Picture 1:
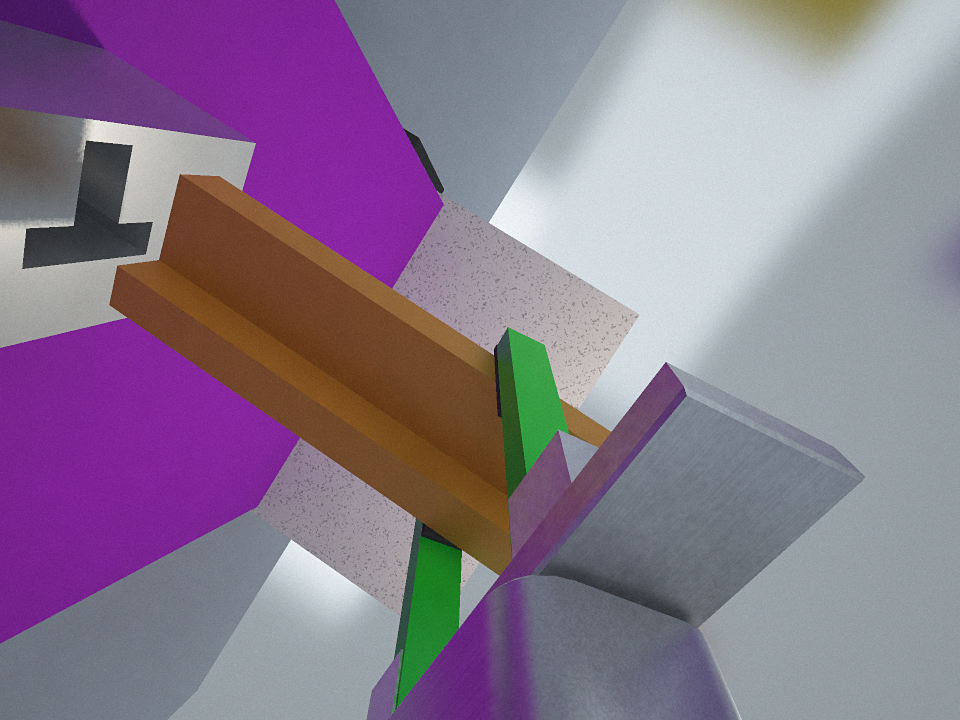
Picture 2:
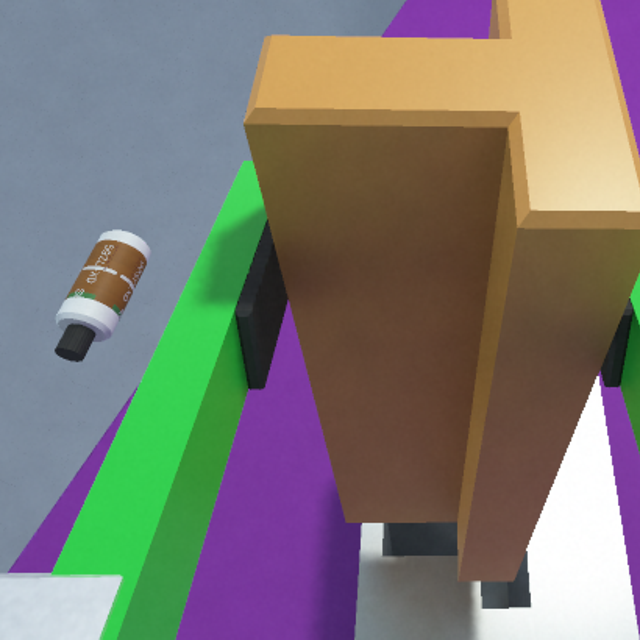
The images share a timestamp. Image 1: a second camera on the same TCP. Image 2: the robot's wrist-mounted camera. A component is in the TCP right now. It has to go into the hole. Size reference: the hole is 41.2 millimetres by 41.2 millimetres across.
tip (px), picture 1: [181, 235]
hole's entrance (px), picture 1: [100, 205]
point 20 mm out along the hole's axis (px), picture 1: [149, 237]
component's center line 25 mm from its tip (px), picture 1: [245, 278]
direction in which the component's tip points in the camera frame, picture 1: [-0.83, -0.55, 0.08]
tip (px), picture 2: [428, 493]
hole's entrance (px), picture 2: [454, 527]
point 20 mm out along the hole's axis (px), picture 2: [456, 505]
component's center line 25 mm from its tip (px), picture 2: [429, 458]
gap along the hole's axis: 31 mm
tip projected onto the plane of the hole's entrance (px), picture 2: [428, 529]
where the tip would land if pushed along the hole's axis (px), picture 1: [102, 183]

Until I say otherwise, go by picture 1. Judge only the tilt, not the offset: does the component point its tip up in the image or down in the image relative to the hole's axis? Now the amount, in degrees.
up, 0.6°

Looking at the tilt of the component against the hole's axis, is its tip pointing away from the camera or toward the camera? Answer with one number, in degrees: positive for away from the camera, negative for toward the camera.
-0.4

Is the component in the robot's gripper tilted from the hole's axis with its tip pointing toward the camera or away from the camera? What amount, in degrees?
toward, 0.4°

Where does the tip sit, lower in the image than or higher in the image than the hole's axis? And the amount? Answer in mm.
higher, 6 mm

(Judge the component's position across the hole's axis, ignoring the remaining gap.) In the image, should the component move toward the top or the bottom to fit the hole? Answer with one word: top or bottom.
bottom

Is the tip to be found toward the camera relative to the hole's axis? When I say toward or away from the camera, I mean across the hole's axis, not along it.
yes

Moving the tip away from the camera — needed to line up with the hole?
yes

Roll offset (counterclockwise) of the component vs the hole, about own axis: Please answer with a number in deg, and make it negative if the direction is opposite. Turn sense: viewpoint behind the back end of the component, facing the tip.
0.0
